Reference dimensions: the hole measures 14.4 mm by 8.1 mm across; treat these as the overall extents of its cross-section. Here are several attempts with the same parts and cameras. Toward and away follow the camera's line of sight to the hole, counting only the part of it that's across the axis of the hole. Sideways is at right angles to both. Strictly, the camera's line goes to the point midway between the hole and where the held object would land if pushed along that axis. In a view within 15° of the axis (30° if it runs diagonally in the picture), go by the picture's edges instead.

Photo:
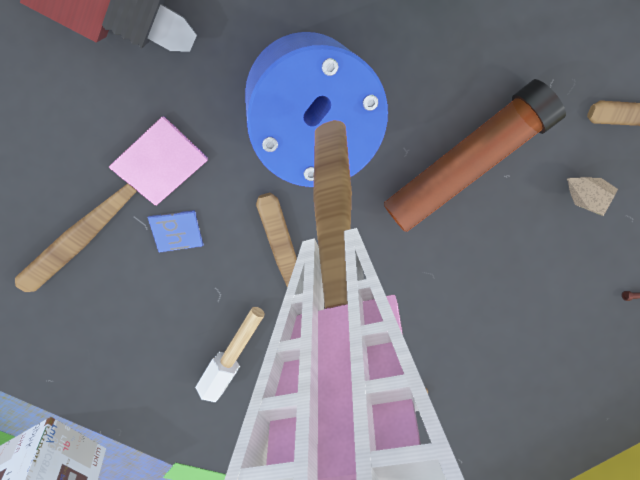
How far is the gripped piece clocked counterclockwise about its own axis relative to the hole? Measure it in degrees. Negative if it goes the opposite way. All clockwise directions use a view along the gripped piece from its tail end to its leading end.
-30
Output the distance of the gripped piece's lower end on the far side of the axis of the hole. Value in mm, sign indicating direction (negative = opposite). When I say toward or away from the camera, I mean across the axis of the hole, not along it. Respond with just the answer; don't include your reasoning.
4.2
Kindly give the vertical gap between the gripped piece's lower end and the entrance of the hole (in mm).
11.6 mm

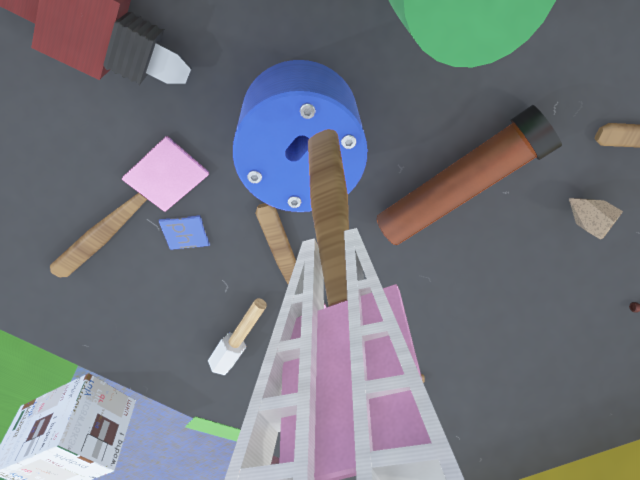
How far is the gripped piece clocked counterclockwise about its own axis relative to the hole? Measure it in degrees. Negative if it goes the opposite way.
-27
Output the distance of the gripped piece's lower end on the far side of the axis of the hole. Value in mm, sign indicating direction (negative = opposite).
-11.5
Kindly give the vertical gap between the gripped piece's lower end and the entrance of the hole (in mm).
11.6 mm

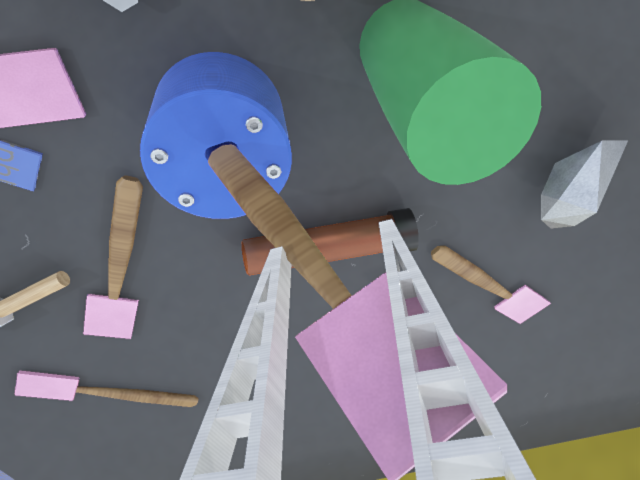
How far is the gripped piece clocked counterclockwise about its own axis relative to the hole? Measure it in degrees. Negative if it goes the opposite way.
3
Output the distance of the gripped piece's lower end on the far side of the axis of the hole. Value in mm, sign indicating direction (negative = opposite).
-2.0
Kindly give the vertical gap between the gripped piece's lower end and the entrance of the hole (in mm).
3.5 mm

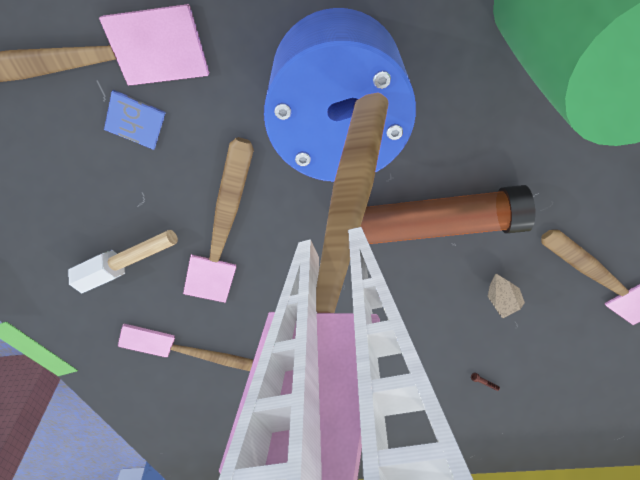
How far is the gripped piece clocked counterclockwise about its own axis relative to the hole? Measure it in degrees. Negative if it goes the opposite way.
0
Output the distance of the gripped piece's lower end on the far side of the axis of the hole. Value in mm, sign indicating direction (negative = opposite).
-4.5
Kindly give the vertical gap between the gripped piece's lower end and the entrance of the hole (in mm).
3.8 mm

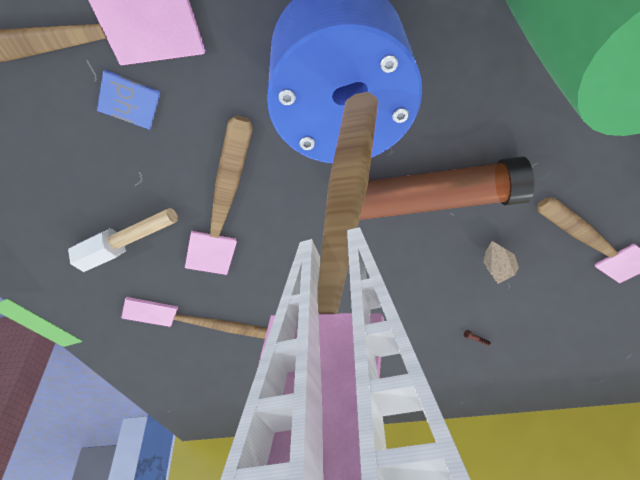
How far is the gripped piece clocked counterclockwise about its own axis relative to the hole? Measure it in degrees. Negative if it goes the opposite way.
0
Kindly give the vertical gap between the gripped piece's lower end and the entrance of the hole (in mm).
4.0 mm
